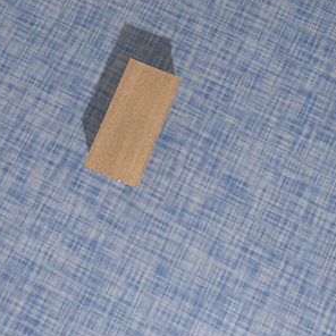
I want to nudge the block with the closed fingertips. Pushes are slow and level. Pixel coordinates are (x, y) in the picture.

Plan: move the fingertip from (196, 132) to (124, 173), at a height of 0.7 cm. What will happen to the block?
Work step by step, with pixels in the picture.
In the picture, it goes mostly left.
The center of mass is at (133, 125).
The push's line passes below the center of mass.
Pushing left, below the center of mass, turns it clockwise.
Answer: It slides, and turns clockwise by about 20° (seen from above).
